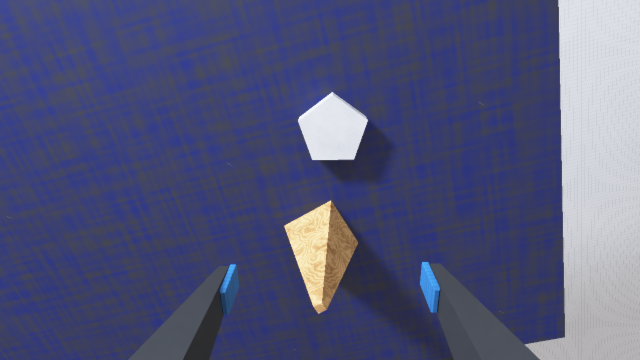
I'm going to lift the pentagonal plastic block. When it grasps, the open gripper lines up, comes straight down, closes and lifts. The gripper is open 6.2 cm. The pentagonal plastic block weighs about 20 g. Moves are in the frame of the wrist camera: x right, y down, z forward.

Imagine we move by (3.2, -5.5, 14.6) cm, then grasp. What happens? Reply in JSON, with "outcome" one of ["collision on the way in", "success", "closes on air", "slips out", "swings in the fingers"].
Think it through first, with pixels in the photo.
Open fingertips: (325, 148) and (410, 147)
Their height above the table: 0.6 cm
Way in: a finger hits the pentagonal plastic block at (325, 157).
Answer: {"outcome": "collision on the way in"}

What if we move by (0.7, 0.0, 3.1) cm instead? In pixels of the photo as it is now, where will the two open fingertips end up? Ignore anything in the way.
(270, 255) and (416, 253)

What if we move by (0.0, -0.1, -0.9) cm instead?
(232, 280) and (428, 277)

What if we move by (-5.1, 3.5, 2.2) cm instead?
(123, 347) and (277, 345)

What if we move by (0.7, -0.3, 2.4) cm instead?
(269, 251) and (422, 249)
